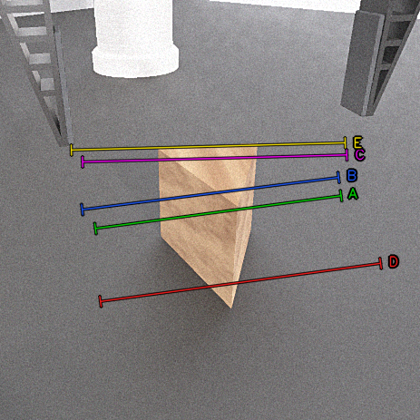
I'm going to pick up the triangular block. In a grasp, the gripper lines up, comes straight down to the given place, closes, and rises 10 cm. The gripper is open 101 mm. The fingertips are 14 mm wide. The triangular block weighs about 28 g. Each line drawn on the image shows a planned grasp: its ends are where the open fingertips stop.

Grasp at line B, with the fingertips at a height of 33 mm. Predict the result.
It's held firmly, and lifts cleanly.
